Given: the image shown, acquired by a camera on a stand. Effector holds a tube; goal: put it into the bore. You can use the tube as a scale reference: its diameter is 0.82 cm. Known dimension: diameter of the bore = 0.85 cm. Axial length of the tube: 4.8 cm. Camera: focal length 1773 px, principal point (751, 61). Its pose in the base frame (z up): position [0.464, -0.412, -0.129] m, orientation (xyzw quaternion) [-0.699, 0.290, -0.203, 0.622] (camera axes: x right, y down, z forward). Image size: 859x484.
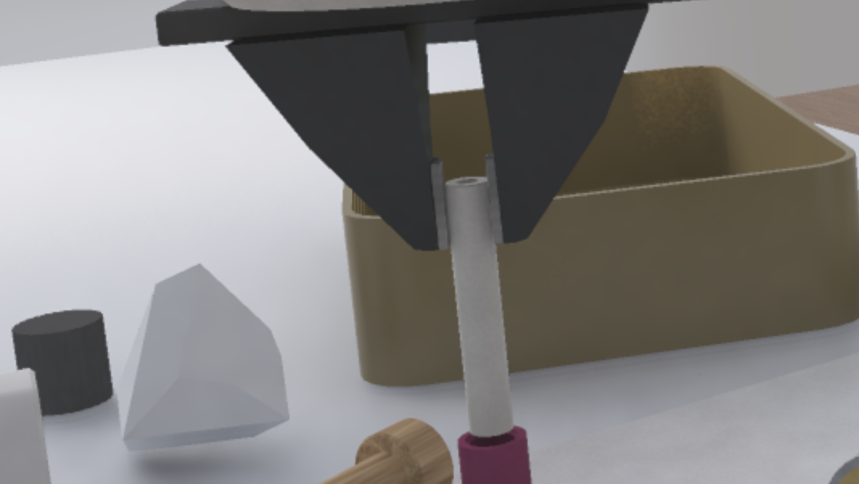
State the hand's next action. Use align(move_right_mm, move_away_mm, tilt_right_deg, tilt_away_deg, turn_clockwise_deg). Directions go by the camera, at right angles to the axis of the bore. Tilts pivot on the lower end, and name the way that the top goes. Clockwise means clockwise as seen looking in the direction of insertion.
align(-0.1, -0.1, 0, 0, 0)
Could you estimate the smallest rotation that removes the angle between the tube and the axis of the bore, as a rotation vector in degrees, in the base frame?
[0, 0, 0]
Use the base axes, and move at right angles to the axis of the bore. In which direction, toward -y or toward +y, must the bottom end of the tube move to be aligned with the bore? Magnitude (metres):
0.000 m
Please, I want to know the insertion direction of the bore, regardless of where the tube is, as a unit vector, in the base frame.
[0.00, 0.00, -1.00]
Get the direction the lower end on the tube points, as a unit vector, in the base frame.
[0.00, 0.00, -1.00]
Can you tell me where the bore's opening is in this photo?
(492, 436)
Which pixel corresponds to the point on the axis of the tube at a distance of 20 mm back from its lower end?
(481, 325)
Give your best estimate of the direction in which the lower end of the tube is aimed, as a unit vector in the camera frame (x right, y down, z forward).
[0.07, 0.99, 0.15]
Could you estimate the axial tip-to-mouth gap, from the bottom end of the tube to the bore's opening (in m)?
0.002
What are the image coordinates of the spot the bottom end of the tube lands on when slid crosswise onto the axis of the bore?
(491, 428)
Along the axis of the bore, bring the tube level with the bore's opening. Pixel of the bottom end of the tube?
(492, 436)
